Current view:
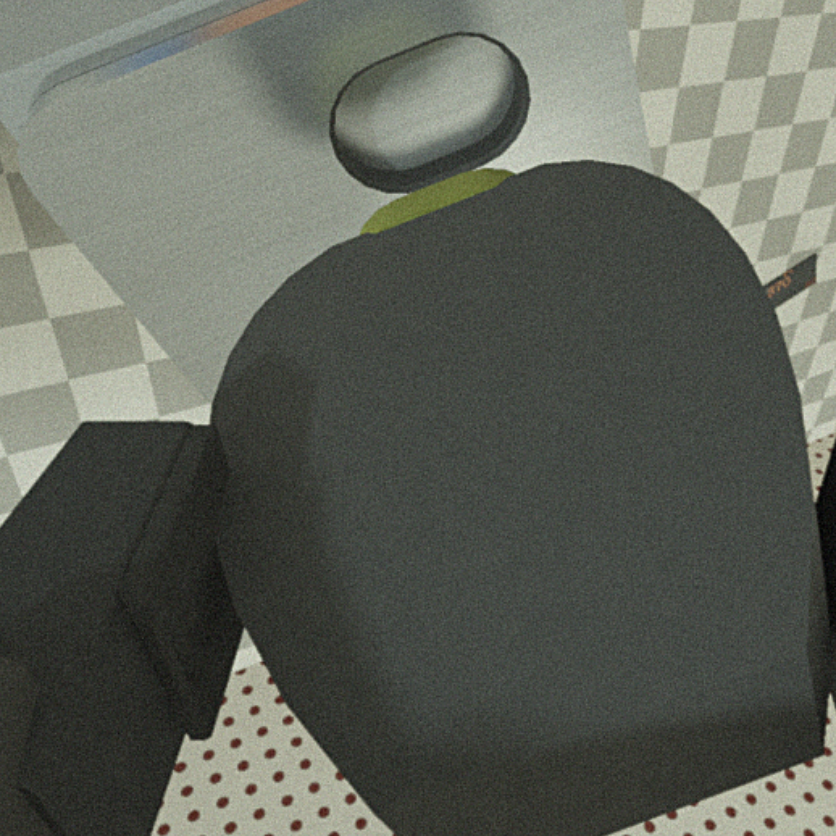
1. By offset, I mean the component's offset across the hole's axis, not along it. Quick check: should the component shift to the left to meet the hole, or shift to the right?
It should shift to the right.
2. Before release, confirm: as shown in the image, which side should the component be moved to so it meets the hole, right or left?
Right
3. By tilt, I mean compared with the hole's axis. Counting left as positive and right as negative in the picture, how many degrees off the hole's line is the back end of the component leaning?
2°
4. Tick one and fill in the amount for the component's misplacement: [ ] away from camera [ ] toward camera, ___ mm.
Away from camera, 5.2 mm
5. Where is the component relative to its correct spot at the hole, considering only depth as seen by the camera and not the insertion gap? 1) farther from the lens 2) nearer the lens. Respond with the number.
1
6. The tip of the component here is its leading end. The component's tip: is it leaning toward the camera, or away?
away
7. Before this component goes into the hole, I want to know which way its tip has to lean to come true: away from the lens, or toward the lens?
Toward the lens
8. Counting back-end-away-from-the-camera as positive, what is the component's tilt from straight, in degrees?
-7 degrees
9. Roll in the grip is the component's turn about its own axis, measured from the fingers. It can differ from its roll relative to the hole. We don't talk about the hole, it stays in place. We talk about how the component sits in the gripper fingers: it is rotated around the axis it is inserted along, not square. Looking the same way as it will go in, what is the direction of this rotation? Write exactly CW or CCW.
CCW
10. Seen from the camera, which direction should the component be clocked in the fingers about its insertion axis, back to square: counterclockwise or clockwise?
clockwise
